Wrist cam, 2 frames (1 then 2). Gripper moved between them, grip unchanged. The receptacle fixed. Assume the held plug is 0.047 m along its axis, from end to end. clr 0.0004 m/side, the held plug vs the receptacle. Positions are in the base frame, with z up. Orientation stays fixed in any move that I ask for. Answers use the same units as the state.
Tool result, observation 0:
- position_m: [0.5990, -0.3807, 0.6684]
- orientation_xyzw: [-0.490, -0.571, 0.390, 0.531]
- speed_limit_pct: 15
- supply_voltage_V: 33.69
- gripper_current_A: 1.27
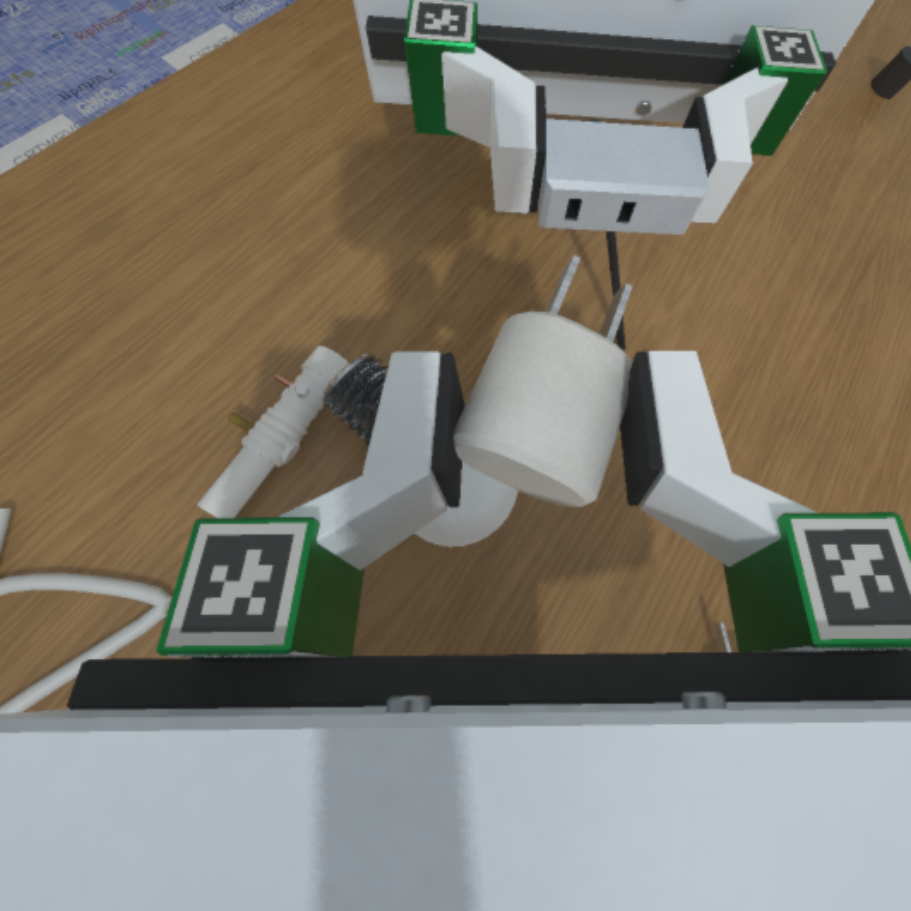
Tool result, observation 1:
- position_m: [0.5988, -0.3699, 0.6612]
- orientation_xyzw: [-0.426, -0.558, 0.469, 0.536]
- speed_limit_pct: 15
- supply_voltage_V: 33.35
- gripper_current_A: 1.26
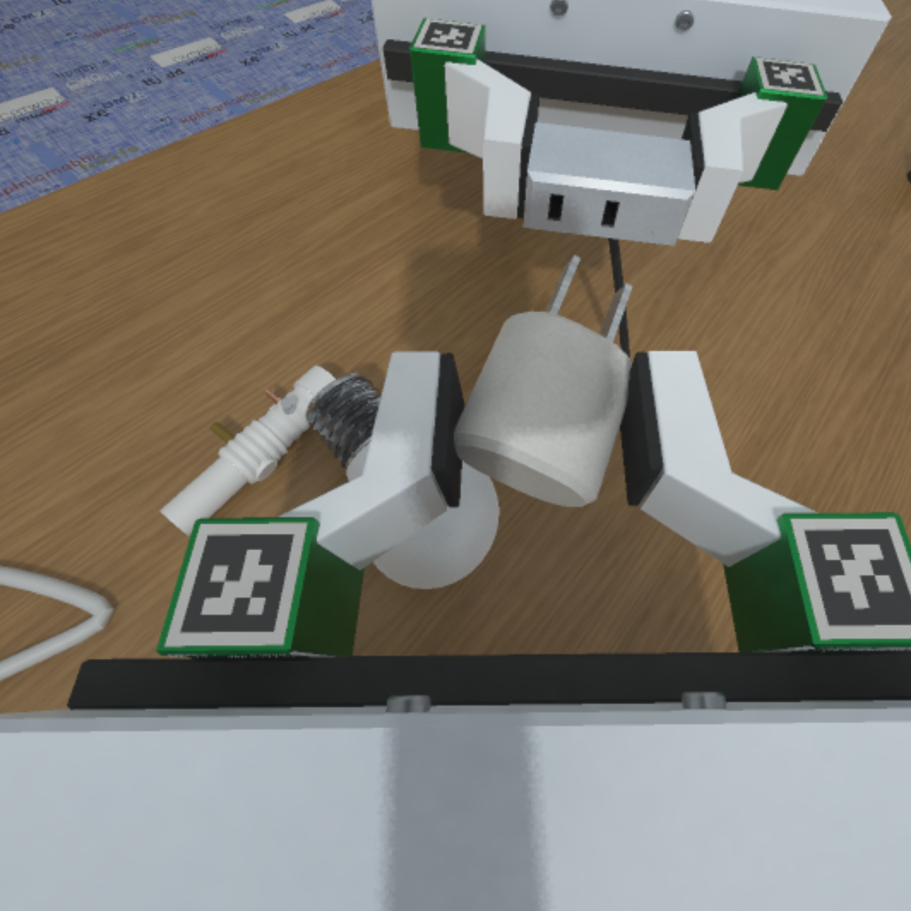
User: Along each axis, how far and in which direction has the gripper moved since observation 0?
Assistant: [-0.0002, 0.0108, -0.0072]
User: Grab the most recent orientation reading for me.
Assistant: [-0.426, -0.558, 0.469, 0.536]
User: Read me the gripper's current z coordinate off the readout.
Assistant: 0.6612 m
